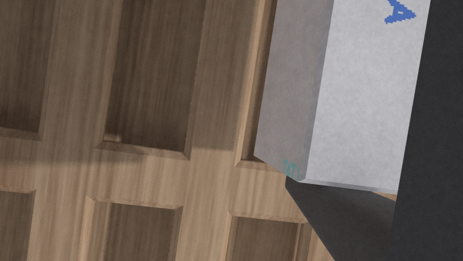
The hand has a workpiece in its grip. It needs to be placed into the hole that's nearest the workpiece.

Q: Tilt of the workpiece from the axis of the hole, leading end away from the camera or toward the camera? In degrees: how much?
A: 0.0°
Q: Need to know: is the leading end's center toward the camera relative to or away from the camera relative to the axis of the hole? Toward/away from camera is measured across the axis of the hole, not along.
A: Toward
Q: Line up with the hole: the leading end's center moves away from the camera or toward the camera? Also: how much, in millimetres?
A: Away, 1.7 mm
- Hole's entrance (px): (293, 76)
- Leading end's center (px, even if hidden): (302, 64)
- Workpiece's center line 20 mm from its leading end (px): (334, 54)
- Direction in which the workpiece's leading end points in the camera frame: [-0.16, -0.07, 0.99]
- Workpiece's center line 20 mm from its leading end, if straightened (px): (334, 54)
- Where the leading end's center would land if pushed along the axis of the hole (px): (286, 69)
